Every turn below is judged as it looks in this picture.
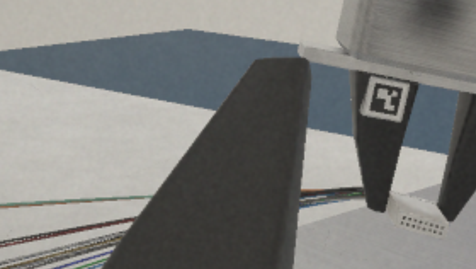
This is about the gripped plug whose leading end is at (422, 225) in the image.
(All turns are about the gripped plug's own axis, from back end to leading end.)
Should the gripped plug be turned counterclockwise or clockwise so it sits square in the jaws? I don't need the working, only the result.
counterclockwise
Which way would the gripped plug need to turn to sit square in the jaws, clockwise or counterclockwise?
counterclockwise
